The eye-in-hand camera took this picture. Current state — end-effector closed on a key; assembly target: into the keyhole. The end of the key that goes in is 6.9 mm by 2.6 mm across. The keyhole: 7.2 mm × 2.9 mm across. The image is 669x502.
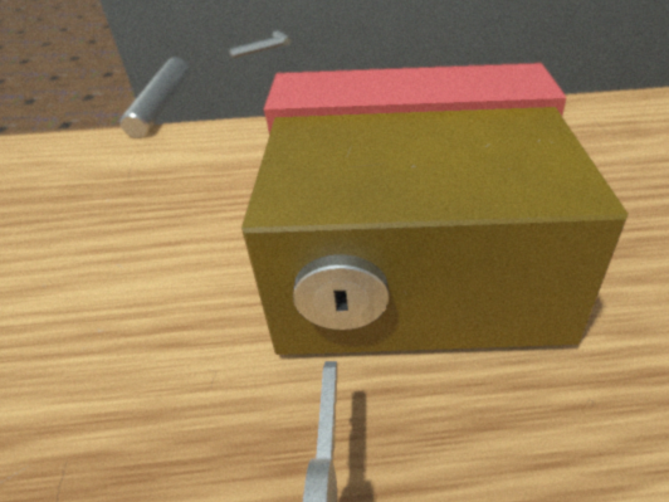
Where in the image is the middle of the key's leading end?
(331, 363)
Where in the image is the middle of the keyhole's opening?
(341, 300)
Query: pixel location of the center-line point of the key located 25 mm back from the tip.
(323, 490)
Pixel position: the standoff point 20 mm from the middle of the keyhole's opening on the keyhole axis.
(337, 379)
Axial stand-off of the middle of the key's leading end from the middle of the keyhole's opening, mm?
11.8 mm
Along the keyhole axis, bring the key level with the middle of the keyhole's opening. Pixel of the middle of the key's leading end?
(334, 319)
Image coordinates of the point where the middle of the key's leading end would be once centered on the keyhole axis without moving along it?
(338, 344)
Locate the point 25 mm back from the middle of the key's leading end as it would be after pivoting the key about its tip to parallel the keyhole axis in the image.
(323, 487)
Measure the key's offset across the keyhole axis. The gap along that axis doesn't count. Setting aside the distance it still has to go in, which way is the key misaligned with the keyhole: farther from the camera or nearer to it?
Farther
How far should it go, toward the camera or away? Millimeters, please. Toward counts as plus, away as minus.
+6.9 mm
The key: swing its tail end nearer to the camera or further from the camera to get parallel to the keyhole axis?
nearer
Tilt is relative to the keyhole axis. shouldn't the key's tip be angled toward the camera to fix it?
no
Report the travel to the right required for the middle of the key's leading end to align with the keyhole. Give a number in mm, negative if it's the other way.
1.4
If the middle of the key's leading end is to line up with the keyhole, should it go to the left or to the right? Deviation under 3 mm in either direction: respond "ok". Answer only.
ok
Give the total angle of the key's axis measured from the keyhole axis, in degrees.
3 deg
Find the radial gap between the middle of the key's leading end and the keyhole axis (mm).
7.0 mm
